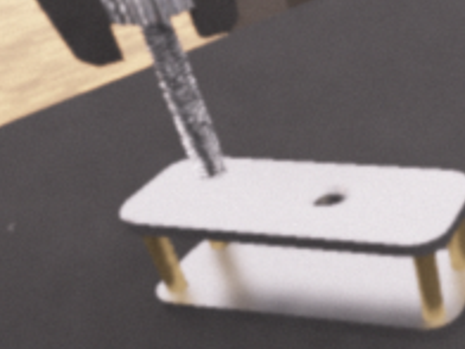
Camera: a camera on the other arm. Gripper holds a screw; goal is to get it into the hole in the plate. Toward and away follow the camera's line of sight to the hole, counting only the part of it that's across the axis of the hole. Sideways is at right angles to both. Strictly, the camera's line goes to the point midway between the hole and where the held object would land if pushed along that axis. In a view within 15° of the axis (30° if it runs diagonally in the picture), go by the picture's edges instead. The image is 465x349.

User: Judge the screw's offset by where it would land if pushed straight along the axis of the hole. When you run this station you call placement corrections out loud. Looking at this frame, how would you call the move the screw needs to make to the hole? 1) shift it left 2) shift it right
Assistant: 2
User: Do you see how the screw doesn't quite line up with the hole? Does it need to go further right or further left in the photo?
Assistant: It needs to go further right.
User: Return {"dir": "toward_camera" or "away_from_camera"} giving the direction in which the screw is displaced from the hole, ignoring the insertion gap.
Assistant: {"dir": "toward_camera"}
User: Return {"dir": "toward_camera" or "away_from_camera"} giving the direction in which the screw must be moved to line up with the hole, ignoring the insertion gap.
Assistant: {"dir": "away_from_camera"}
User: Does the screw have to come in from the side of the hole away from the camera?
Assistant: No
